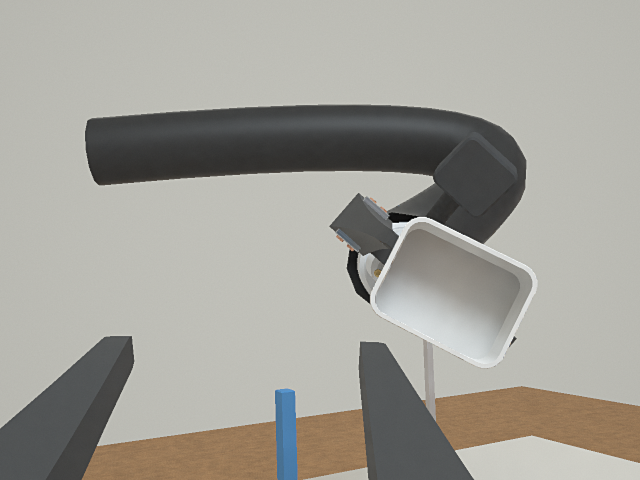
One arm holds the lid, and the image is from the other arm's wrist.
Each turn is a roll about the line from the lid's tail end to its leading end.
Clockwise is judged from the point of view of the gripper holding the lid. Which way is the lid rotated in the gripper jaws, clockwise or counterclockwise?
Clockwise
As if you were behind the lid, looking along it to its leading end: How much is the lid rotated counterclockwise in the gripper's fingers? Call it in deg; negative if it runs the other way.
-14
